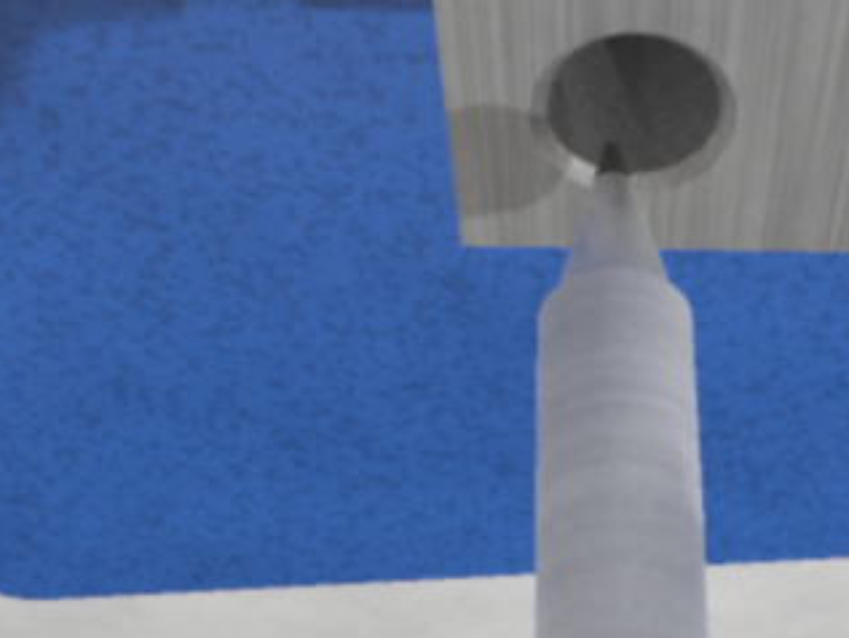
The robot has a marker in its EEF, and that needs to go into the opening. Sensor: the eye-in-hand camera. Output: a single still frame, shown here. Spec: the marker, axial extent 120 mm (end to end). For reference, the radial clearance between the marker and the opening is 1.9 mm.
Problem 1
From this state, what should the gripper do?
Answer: Shift the marker 0.0025 m right and 0.0032 m toward the camera. Then slide it straight in.
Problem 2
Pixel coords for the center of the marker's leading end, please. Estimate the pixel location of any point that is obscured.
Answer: (611, 147)
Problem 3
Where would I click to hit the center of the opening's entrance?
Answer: (633, 118)
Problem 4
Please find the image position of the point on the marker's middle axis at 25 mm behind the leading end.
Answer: (614, 315)
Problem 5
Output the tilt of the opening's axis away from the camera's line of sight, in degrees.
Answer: 43
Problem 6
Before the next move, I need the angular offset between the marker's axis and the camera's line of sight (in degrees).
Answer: 42
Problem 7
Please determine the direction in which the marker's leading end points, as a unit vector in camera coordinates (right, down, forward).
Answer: [-0.02, -0.87, 0.49]
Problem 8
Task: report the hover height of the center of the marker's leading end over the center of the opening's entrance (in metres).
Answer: 0.0012
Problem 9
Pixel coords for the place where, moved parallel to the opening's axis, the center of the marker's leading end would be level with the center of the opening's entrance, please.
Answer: (611, 139)
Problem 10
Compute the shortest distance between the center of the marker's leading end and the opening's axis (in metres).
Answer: 0.0040
